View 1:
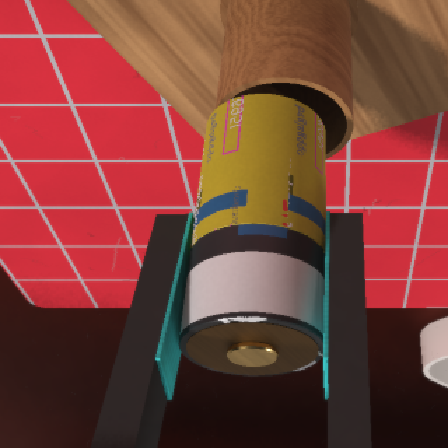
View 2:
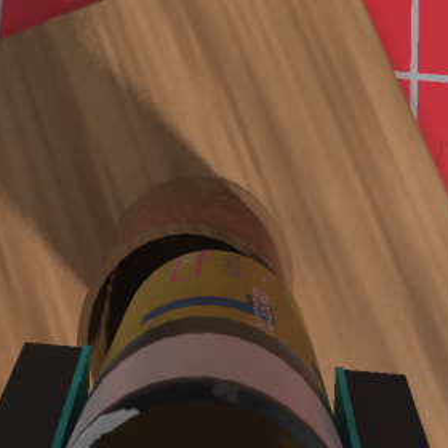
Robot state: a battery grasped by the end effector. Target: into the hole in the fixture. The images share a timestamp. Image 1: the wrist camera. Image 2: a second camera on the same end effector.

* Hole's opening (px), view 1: (284, 125)
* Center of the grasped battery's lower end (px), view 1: (266, 132)
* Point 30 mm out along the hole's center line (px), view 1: (278, 243)
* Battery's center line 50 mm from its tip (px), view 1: (252, 350)
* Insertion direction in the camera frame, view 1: [-0.01, -0.80, 0.60]
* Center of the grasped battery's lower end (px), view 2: (214, 353)
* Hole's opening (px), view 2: (187, 342)
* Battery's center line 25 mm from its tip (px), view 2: (209, 433)
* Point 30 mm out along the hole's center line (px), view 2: (173, 435)
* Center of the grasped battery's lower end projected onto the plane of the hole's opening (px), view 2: (214, 348)
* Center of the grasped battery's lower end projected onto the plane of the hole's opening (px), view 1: (266, 124)
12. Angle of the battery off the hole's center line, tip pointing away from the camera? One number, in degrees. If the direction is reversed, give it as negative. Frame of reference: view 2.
0
